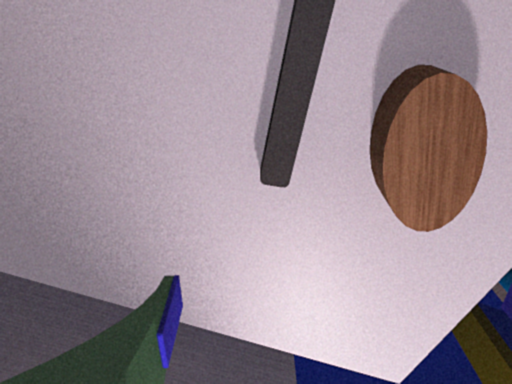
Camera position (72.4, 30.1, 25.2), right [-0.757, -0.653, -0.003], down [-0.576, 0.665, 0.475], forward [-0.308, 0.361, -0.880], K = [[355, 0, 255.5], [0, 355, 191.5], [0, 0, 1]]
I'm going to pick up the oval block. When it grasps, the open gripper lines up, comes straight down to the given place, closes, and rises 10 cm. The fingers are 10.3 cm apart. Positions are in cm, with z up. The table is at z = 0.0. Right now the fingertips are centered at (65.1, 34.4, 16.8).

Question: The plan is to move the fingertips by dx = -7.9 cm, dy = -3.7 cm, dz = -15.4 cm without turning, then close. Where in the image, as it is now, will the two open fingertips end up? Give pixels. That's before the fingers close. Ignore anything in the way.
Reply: (340, 163) and (481, 163)

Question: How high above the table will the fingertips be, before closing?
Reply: 1.4 cm

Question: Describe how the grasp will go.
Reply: It's held firmly, and lifts cleanly.
